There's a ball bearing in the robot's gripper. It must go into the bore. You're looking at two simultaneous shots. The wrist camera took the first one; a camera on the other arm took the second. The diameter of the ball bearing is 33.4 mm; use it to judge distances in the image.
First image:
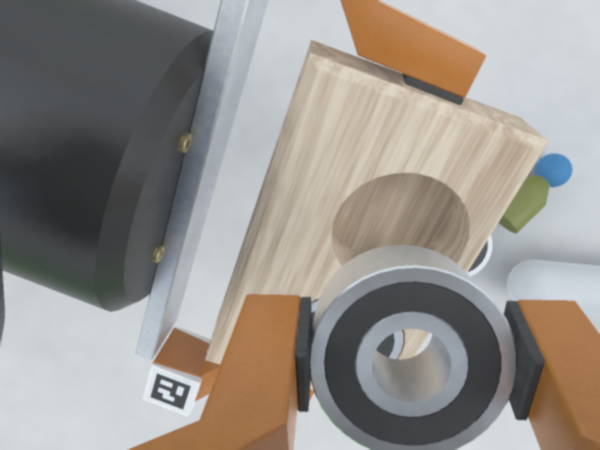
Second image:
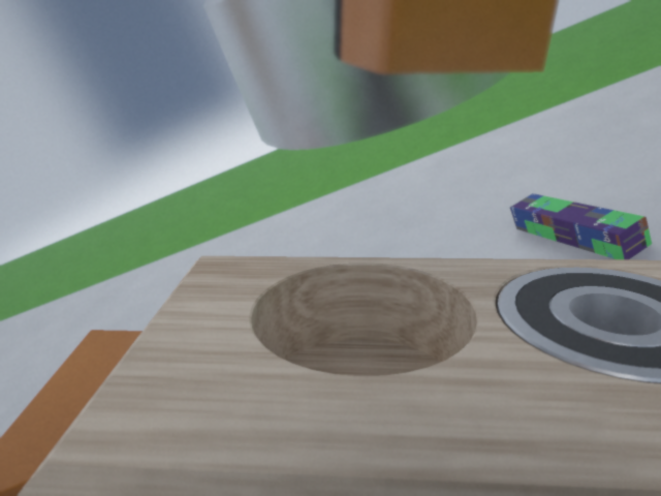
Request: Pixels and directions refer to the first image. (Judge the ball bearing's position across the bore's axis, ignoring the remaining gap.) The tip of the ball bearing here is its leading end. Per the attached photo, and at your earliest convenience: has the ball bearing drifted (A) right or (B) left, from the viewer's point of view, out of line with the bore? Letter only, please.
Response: B
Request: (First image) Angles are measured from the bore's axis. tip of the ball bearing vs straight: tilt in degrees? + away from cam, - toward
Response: +19°
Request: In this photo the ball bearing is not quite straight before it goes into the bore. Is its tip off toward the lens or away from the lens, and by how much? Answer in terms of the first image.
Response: Away from the lens, 19°
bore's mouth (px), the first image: [399, 236]
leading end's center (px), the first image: [399, 328]
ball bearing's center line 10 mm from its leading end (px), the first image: [406, 350]
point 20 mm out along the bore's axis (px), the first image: [412, 283]
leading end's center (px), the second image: [384, 86]
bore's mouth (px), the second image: [362, 308]
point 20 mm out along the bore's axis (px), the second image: [362, 183]
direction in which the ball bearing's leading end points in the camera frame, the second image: [0.33, 0.82, 0.47]
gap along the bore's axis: 33.4 mm
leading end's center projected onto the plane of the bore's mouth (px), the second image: [381, 321]
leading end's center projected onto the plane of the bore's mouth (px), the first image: [381, 240]
